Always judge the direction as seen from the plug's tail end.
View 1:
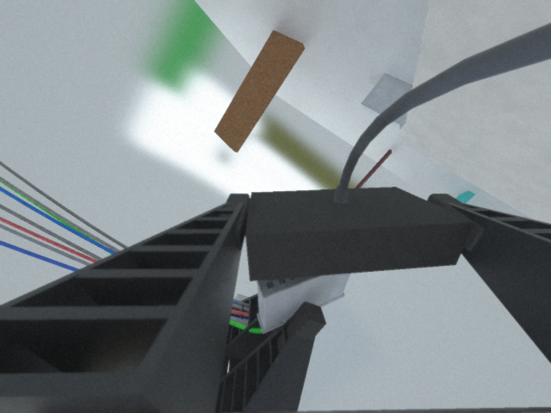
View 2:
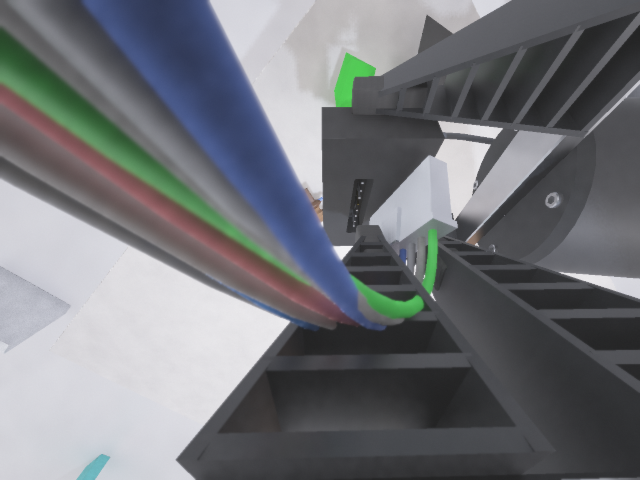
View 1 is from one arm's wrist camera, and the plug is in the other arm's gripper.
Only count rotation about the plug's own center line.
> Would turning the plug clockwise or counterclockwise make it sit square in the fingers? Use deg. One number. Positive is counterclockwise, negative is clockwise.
18
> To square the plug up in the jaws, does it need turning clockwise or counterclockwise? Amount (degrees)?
Counterclockwise, 18°
